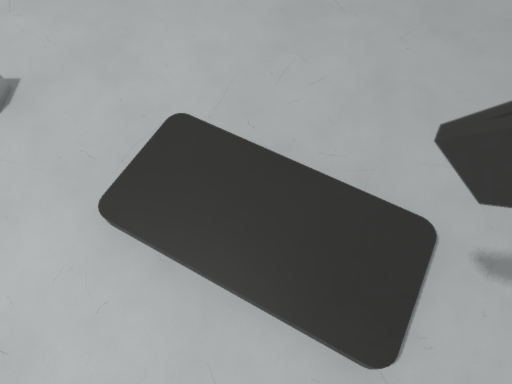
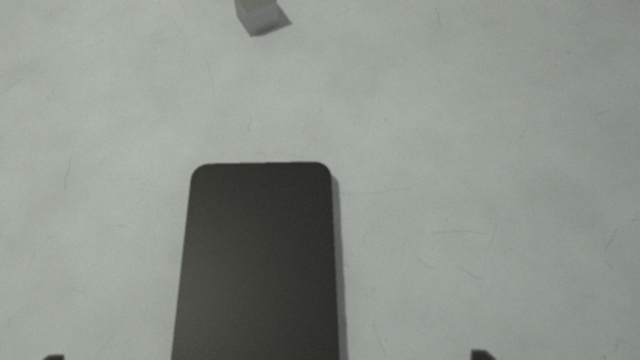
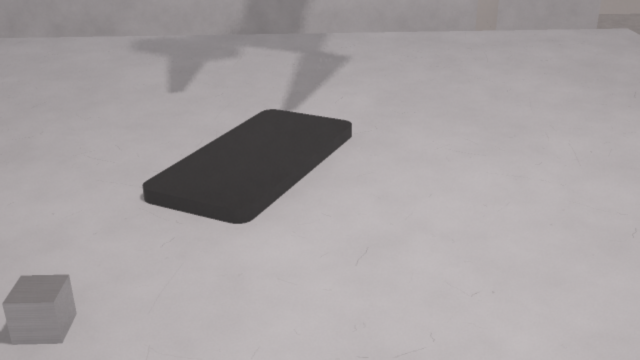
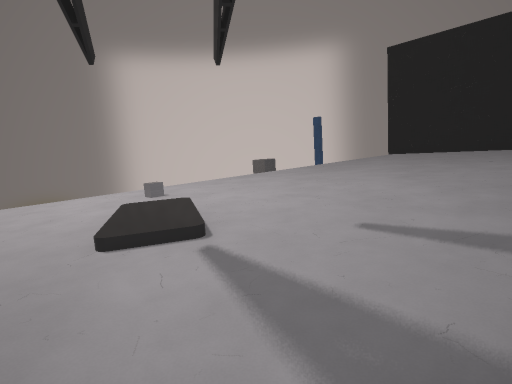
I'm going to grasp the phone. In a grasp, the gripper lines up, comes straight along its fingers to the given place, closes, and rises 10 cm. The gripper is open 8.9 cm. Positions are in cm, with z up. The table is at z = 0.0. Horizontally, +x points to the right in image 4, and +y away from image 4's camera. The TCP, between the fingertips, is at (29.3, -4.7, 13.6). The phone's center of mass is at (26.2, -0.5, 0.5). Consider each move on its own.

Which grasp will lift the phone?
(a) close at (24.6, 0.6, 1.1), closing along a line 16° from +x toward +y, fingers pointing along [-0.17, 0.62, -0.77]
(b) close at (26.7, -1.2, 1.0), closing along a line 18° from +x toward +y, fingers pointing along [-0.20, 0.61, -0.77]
(b)

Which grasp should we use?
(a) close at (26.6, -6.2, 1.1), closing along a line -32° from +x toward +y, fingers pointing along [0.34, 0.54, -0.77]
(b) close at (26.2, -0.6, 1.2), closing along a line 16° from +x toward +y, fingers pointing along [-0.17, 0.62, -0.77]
(b)

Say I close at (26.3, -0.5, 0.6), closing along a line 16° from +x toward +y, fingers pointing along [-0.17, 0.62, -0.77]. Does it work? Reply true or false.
true

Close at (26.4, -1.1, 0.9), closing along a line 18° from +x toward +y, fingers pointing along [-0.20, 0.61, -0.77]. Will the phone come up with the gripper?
Yes

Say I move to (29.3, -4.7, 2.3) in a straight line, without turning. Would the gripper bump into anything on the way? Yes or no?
No
